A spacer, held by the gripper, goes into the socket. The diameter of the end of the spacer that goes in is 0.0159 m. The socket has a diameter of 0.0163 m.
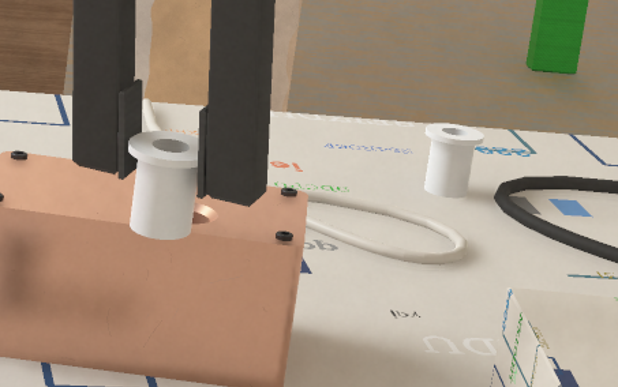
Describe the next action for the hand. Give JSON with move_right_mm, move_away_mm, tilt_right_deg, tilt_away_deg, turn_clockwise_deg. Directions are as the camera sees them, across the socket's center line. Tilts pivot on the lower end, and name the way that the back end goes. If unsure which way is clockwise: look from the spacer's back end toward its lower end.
{"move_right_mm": 4.7, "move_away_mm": 17.6, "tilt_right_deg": 0, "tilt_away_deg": 4, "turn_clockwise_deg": 0}
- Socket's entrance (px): (180, 211)
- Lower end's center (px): (160, 227)
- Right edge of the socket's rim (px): (211, 215)
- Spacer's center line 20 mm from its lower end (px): (169, 155)
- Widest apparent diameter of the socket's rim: 61 px
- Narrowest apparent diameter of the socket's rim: 19 px
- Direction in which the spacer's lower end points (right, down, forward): [-0.15, 0.95, 0.26]
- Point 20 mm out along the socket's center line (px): (190, 140)
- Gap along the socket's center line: 0.7 mm
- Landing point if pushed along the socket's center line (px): (160, 230)
